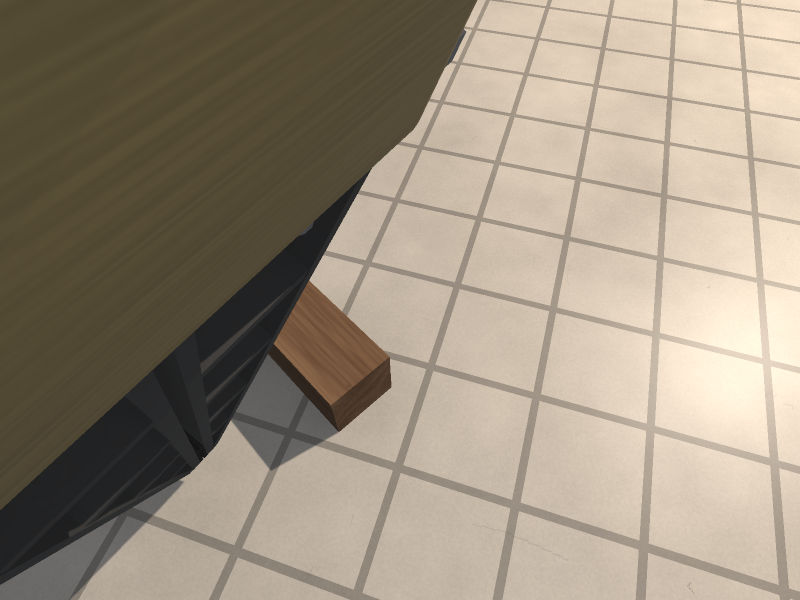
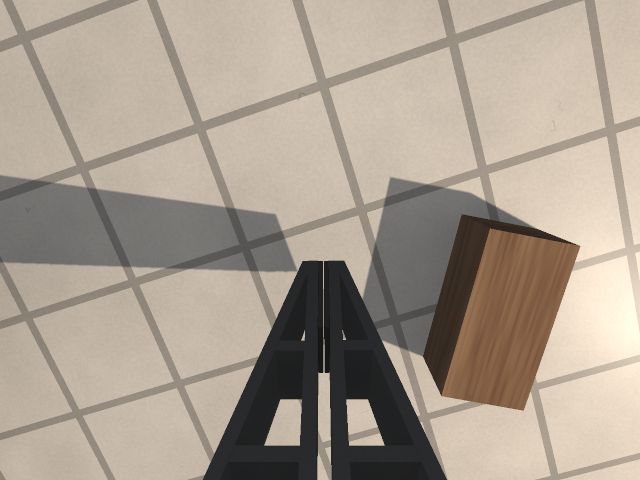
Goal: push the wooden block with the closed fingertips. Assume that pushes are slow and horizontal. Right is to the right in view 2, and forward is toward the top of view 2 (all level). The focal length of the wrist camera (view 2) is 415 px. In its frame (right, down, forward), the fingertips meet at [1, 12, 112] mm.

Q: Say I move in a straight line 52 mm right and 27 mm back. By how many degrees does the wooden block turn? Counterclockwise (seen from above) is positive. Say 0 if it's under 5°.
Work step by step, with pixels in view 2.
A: The push goes from [323, 283] to [507, 373].
In view 2, it goes mostly right.
The center of mass is at [491, 308]. Projected to the push's height, it's at [498, 315].
The push's line passes below the center of mass.
Pushing right, below the center of mass, turns it counterclockwise.
Answer: 50

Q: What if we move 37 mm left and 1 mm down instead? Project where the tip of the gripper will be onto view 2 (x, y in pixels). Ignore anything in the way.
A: [187, 281]

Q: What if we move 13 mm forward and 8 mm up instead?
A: [323, 245]

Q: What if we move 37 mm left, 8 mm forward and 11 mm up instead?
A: [168, 267]

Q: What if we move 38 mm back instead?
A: [323, 407]

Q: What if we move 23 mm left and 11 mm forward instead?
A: [236, 242]
